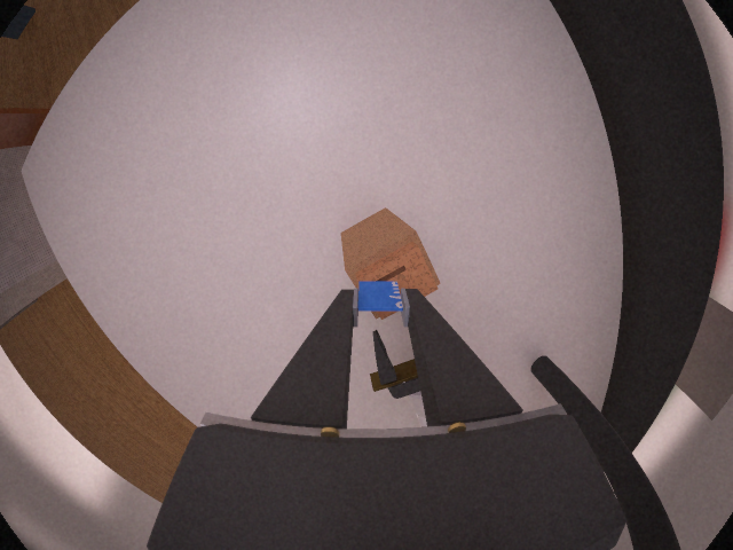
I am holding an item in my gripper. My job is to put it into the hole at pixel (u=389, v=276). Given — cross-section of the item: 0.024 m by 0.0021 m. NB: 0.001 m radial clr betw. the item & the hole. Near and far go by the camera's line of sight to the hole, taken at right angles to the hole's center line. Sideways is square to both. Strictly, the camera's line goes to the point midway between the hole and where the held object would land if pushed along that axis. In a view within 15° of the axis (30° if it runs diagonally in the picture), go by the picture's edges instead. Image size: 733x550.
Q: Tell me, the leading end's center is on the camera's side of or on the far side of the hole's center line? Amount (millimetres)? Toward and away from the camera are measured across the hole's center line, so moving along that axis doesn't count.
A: Camera's side, 7.7 mm
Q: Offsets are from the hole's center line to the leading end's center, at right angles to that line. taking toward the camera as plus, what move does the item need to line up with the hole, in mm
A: -7.7 mm
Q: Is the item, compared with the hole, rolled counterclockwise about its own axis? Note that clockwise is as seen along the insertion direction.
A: No
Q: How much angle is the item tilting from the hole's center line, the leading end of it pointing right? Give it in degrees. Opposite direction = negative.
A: 7
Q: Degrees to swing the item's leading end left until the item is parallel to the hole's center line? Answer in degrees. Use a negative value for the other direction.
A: 7
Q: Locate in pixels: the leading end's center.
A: (378, 282)
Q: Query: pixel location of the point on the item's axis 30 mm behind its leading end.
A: (380, 307)
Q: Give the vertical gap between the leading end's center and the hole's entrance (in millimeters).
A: 18.1 mm
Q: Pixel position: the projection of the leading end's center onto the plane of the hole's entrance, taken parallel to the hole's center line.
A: (374, 272)
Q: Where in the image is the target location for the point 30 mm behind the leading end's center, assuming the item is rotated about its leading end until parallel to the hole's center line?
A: (386, 305)
